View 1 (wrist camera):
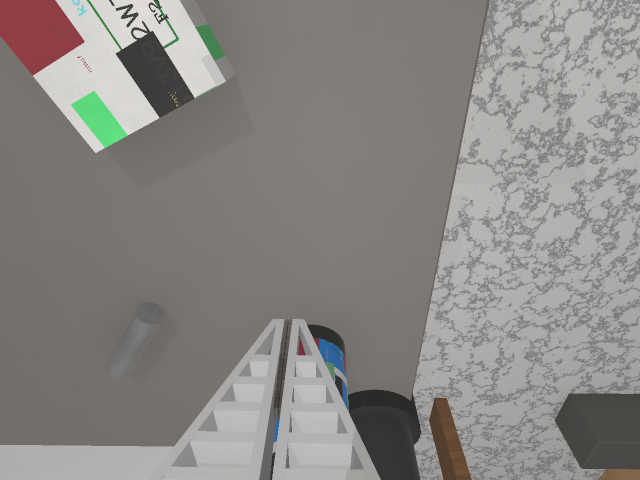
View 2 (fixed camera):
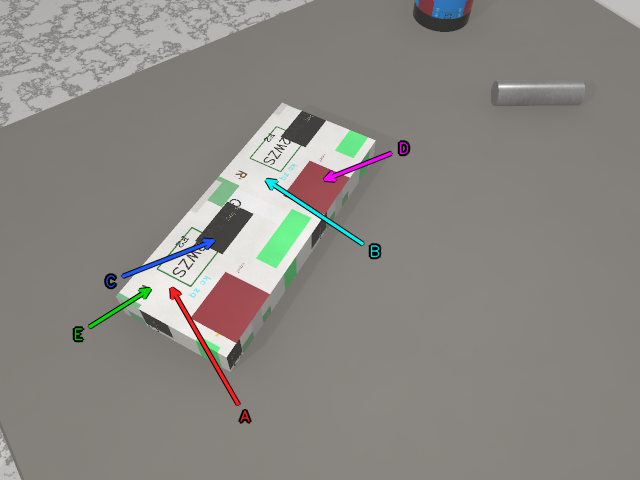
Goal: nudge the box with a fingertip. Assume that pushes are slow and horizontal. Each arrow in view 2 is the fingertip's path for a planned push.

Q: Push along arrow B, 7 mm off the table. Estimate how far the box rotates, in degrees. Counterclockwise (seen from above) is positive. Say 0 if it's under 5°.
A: 32
